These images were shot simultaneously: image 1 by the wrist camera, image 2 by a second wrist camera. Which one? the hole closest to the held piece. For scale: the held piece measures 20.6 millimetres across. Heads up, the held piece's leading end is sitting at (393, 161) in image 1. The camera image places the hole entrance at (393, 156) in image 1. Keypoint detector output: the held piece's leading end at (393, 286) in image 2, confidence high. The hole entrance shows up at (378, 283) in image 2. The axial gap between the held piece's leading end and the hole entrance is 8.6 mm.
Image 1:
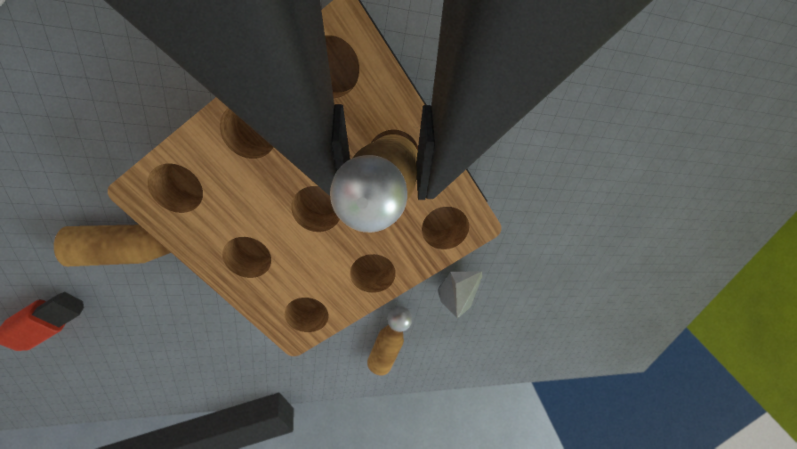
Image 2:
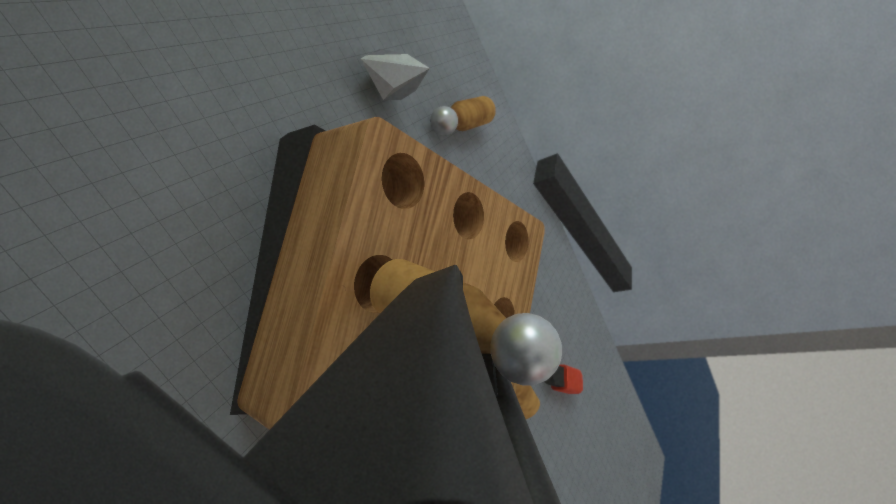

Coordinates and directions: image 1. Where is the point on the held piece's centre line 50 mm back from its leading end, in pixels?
(373, 187)
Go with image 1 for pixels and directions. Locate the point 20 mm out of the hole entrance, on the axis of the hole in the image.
(395, 171)
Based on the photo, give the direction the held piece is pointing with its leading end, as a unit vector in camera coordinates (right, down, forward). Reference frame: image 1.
[0.07, -0.30, 0.95]
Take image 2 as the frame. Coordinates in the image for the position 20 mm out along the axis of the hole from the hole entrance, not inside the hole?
(415, 289)
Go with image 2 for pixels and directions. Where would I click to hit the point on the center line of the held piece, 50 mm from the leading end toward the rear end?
(503, 338)
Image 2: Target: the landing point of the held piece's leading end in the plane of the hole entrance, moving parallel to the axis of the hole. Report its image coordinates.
(379, 284)
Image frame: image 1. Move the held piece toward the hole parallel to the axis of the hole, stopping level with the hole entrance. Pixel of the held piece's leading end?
(392, 156)
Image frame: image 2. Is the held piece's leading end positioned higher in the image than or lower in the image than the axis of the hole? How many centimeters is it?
Lower, 0.03 cm
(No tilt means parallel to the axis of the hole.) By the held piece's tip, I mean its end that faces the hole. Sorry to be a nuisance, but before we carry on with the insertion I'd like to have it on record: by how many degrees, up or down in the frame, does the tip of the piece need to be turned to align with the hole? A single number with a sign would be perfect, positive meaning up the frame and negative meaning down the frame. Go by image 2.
-11.0°
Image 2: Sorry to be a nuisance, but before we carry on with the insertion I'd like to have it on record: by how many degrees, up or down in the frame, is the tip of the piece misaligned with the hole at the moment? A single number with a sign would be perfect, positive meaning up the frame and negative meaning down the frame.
+11.0°
